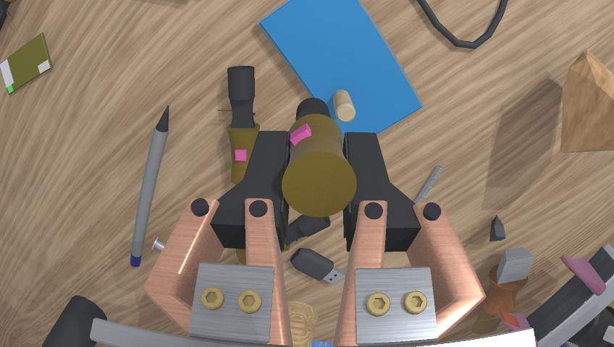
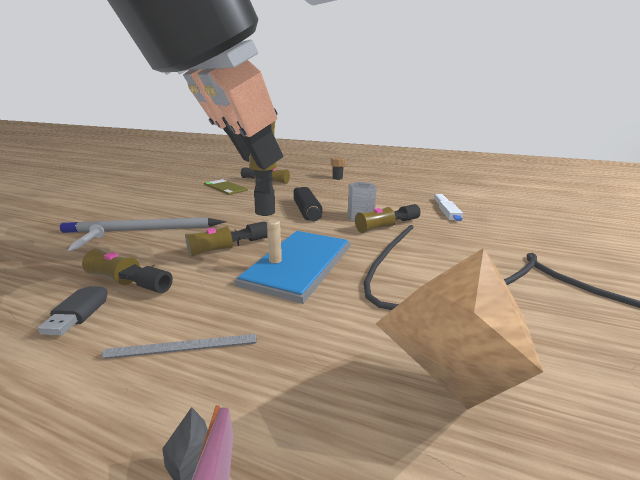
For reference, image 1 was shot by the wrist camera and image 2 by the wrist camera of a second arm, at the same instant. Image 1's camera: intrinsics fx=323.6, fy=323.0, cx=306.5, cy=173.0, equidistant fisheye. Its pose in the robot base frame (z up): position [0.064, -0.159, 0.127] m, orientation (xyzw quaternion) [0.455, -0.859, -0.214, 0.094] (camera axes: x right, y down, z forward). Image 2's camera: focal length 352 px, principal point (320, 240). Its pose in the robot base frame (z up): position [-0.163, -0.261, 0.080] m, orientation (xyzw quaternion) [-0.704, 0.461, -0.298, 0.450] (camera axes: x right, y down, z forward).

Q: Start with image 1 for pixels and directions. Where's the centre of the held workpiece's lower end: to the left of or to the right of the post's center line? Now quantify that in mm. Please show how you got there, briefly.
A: Leading end at (312, 113), post at (345, 113)
Gap along the axis ≈ 1.7 mm
Pushed straight on, it lands at (312, 112)
Its miss has a component of 32.6 px to the left
Scale that way ≈ 2.33 px/mm
Offset = 32.6 / 2.33 = 14.0 mm
So: left, 14.0 mm

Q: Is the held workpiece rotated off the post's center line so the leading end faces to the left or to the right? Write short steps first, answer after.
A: Leading end at (312, 113)
50 mm back along its center line: (317, 163)
If it were straight, that would be at (309, 163)
The difference has a component of 7.8 px to the right
At about 3.56 px/mm, that's 7.8 / 3.56 = 2.2 mm
Its tail end leans asin(2.2 / 50) = 3° that way, so its leading end points to the left
So: left
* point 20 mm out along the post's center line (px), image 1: (349, 128)
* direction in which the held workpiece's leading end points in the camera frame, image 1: [-0.01, -0.45, 0.89]
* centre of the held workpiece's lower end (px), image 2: (265, 212)
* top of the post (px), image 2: (273, 221)
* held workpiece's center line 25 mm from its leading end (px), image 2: (263, 177)
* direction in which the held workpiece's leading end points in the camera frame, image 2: [-0.03, 0.89, 0.45]
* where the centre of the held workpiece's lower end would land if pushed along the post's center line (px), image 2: (265, 214)
